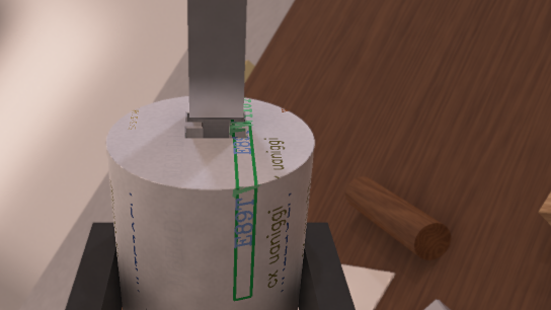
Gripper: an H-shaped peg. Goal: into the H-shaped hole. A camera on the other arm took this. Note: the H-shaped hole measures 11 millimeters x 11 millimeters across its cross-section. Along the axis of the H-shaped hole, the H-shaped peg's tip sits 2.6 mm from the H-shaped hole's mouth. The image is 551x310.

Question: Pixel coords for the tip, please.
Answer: [216, 109]
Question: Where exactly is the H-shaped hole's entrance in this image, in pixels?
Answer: [216, 124]
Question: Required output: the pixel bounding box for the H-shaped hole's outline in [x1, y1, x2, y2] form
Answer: [185, 111, 246, 137]
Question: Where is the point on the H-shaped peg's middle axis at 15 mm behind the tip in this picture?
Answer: [216, 28]
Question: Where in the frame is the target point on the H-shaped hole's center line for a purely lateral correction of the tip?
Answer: [216, 111]
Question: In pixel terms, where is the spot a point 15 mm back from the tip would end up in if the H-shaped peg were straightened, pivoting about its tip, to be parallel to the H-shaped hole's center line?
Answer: [216, 28]
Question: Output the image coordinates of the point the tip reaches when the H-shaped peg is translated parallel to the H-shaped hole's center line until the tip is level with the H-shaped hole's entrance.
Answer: [216, 122]
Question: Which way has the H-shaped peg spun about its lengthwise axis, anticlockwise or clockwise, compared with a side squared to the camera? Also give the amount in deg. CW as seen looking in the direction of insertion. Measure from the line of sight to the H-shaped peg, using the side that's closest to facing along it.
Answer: anticlockwise, 1°
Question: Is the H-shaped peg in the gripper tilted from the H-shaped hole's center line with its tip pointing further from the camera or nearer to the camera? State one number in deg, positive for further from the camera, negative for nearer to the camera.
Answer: 0
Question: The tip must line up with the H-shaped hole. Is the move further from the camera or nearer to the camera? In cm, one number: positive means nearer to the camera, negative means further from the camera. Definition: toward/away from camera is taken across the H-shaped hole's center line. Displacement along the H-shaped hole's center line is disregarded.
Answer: 0.1
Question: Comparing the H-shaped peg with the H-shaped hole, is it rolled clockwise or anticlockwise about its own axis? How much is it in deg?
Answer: 0°
